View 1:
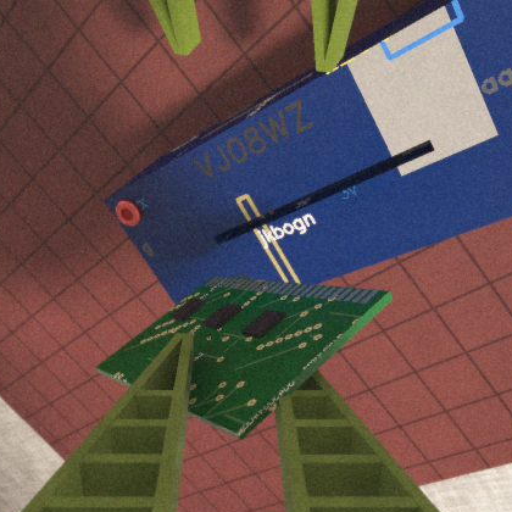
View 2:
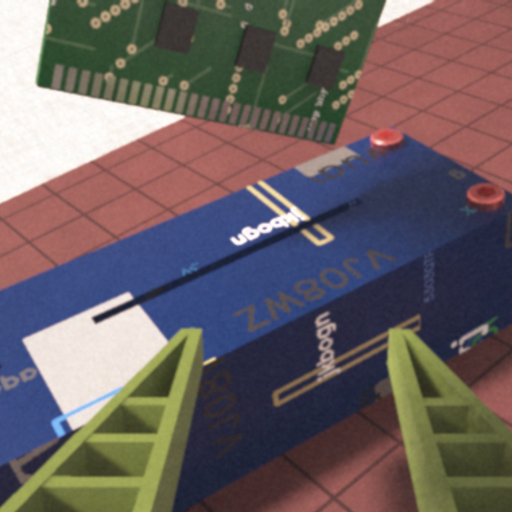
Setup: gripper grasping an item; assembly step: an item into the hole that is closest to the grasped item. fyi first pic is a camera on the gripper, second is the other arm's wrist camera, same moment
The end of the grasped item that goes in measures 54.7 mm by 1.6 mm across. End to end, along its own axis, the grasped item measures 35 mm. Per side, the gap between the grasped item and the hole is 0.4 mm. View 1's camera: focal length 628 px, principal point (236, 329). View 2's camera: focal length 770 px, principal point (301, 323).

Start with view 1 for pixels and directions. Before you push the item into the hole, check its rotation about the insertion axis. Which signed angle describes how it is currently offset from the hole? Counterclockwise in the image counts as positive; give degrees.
-5°
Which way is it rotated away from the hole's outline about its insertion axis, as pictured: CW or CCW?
CW
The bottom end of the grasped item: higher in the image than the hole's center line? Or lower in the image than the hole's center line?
Lower
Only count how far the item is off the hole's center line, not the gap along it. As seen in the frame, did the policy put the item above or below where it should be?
Below
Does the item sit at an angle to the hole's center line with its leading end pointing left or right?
Right
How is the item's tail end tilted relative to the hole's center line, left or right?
Left
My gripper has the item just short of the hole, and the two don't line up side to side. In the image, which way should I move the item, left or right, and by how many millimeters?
Left, 2.7 mm
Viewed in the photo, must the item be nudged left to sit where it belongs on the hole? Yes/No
Yes
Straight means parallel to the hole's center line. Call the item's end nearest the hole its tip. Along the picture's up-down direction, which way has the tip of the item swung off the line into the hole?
Upward
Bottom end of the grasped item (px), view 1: (287, 284)
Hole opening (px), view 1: (311, 198)
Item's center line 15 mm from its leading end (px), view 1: (233, 329)
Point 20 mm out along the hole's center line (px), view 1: (282, 240)
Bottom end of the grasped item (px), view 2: (201, 118)
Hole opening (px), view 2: (235, 256)
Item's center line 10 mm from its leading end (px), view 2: (217, 59)
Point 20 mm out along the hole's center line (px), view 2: (216, 158)
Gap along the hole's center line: 23.6 mm
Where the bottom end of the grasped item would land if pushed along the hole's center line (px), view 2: (225, 233)
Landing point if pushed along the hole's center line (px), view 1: (320, 231)
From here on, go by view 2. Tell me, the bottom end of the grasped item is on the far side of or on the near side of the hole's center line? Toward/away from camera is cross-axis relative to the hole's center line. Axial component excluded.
Far side
